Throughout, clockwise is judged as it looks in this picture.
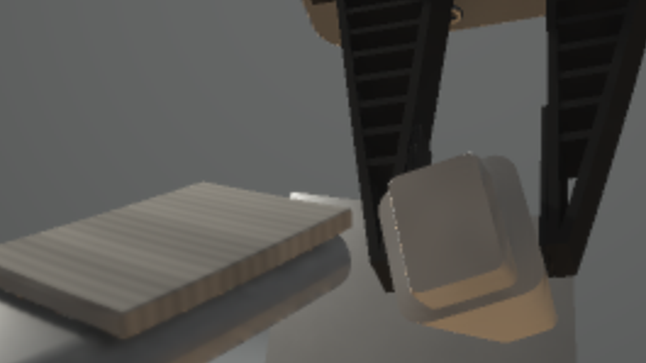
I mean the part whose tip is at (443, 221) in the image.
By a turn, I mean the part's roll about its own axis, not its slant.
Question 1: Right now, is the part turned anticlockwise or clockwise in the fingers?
anticlockwise
